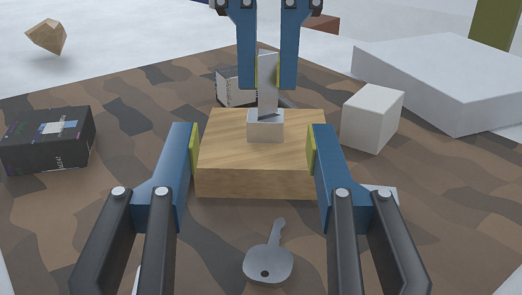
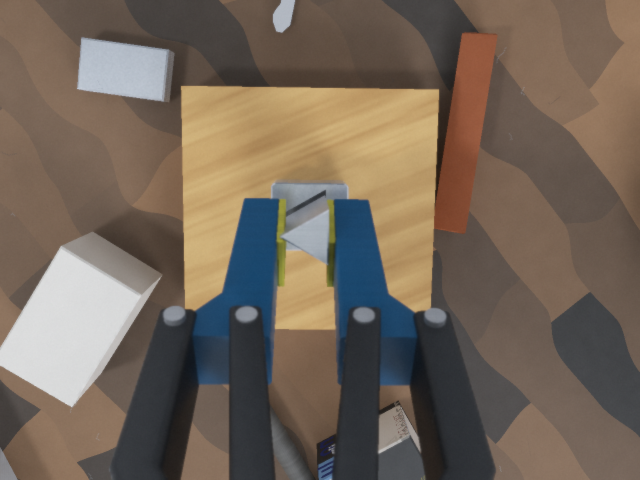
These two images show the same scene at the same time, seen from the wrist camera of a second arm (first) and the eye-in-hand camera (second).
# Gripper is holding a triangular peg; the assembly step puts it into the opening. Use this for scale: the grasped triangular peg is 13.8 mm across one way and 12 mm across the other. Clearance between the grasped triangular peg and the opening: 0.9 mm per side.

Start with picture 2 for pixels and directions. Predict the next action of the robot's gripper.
It's lined up and straight, so push it straight in.
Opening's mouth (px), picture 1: (265, 114)
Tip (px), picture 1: (264, 112)
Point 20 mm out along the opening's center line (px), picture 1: (265, 85)
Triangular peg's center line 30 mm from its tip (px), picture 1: (264, 66)
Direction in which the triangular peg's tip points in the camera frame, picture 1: [0.01, 0.85, 0.53]
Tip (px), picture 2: (311, 217)
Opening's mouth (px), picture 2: (309, 217)
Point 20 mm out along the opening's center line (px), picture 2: (309, 226)
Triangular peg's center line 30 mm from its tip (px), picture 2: (312, 232)
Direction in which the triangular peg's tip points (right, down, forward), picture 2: [-0.02, -0.15, 0.99]
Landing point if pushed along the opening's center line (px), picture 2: (311, 217)
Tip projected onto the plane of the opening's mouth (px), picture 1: (264, 114)
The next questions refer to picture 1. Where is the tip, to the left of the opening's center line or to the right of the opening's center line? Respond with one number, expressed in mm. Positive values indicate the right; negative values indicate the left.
-1
